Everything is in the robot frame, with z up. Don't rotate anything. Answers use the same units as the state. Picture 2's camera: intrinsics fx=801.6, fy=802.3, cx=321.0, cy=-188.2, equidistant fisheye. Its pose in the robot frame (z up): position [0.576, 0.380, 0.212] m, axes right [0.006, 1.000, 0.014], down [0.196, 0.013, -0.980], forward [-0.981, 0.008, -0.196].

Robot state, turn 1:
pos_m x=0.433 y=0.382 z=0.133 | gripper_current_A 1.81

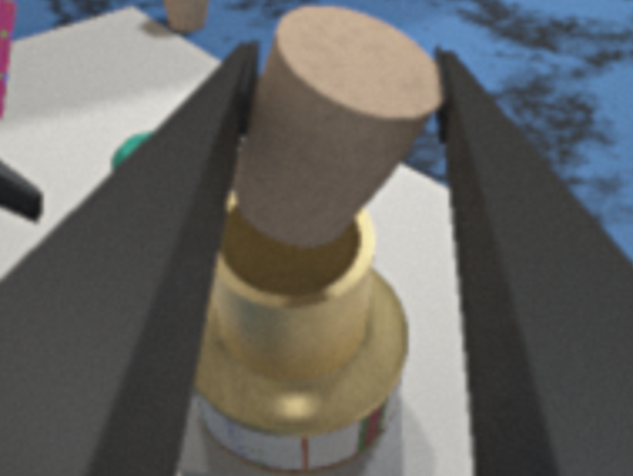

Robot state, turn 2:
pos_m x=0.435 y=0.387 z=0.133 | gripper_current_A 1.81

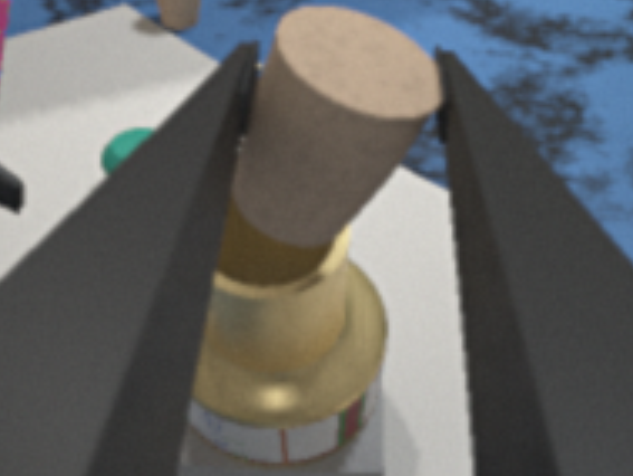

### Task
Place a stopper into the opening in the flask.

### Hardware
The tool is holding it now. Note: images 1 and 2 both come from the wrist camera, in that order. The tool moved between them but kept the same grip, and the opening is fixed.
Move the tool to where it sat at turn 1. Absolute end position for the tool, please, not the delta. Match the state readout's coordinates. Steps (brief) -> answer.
Now at x=0.435 y=0.387 z=0.133
Move by x=-0.002 y=-0.005 z=0.000
x: 0.435 - 0.002 = 0.433
y: 0.387 - 0.005 = 0.382
z: 0.133 + 0.000 = 0.133
=> x=0.433 y=0.382 z=0.133
